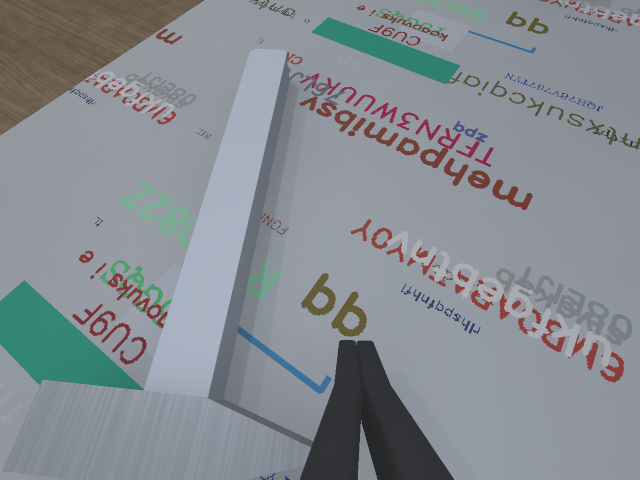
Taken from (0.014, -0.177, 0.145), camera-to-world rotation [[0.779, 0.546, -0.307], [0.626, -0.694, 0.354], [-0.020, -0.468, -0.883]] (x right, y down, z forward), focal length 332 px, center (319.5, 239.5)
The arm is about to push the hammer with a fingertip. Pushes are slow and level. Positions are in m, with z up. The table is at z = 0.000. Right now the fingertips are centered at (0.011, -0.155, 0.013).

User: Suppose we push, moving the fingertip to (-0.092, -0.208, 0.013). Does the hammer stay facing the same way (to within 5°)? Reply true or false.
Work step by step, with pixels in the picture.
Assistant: The push goes from (355, 358) to (80, 300).
In the picture, it goes mostly left.
The center of mass is at (174, 395).
The push's line passes above the center of mass.
Pushing left, above the center of mass, turns it counterclockwise.
Answer: false
